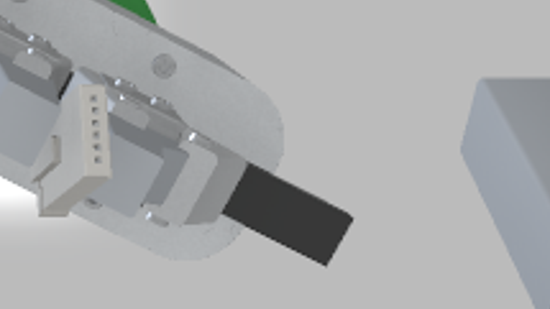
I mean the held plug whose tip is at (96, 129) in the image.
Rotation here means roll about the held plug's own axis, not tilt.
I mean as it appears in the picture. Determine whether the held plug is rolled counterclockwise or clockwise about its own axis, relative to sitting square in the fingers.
Counterclockwise
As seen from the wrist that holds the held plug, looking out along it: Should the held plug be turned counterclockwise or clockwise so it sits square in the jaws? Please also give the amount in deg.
25.5° counterclockwise
